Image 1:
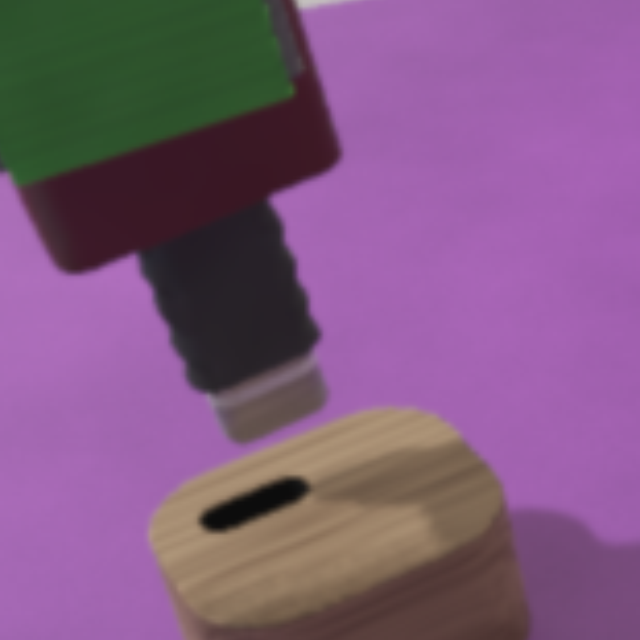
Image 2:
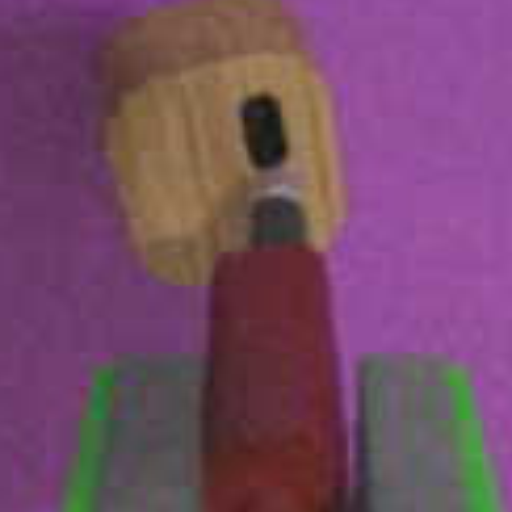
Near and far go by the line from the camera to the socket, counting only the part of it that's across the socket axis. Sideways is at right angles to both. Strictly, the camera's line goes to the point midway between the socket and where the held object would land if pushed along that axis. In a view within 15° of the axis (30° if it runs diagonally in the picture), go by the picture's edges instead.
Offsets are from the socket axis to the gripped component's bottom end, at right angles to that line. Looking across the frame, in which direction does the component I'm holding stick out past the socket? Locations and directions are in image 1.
To the right.

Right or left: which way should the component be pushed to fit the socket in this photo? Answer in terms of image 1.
It should be pushed to the left.

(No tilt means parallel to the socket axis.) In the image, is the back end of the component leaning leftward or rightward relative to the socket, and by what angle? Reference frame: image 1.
Leftward, 4°

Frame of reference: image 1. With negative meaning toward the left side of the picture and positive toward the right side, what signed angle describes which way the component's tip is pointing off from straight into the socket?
+4°

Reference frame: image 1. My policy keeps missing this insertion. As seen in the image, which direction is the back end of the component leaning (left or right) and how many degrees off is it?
Left, 4 degrees

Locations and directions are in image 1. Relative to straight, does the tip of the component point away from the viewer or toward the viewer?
away

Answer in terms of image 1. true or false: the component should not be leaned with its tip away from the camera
true

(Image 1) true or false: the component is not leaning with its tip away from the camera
false
